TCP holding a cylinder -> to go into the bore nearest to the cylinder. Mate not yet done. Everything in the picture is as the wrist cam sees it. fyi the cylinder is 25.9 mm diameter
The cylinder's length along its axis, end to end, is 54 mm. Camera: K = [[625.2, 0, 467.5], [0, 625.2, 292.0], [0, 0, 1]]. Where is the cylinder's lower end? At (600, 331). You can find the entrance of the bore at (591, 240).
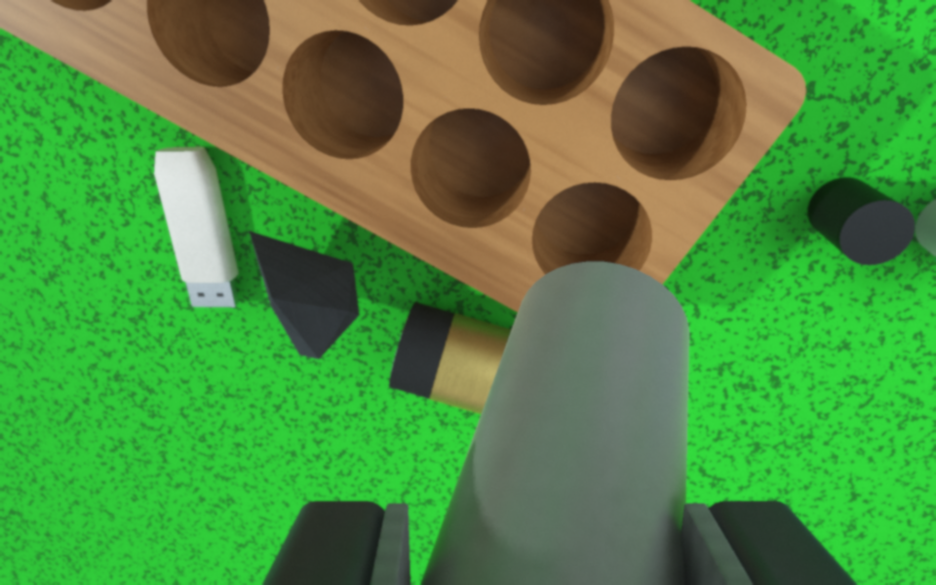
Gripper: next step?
Tilt the cylinder's back end 12° to the right and 10° nearer to the camera, pivoting on its tip. Move the cylinder 0.10 cm to the right and 0.28 cm further from the camera. Then guide it straight in.
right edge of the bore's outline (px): (651, 229)
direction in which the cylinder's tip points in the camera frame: [0.28, -0.59, 0.76]
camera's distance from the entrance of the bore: 14.3 cm
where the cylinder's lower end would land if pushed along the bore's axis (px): (584, 229)
